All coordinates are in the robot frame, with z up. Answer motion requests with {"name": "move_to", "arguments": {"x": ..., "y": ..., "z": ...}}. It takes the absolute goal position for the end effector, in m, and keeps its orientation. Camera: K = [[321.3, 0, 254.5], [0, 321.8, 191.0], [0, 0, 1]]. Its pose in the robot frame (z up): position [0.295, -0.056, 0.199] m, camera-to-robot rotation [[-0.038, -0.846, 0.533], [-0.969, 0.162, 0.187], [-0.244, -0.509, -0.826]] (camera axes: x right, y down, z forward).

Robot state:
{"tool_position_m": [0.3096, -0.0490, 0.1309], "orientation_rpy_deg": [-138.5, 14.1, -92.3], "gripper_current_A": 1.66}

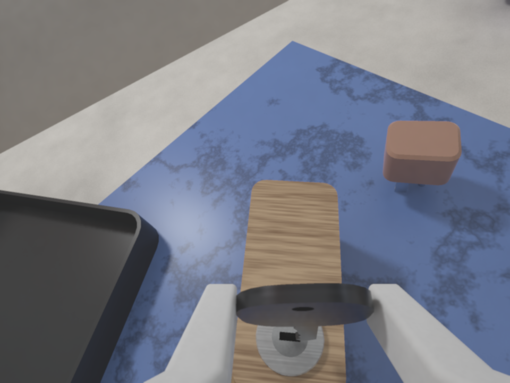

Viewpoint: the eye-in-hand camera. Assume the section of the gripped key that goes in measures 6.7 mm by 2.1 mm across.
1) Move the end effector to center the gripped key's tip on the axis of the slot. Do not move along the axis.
{"name": "move_to", "arguments": {"x": 0.3108, "y": -0.0447, "z": 0.1318}}
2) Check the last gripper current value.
1.66 A
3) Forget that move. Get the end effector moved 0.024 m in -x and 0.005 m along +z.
{"name": "move_to", "arguments": {"x": 0.2856, "y": -0.0490, "z": 0.1359}}
